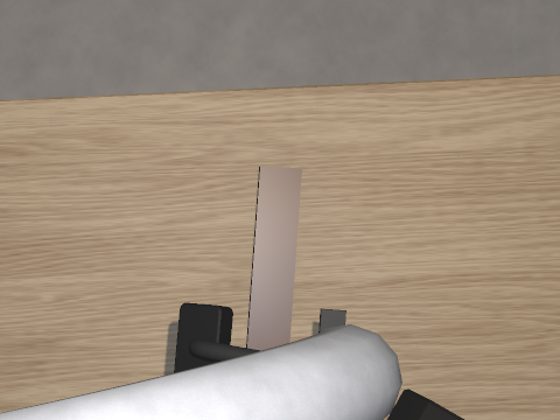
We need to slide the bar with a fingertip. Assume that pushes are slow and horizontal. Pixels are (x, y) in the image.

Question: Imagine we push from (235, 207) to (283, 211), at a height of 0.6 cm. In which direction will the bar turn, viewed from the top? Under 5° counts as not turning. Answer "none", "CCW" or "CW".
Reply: CW
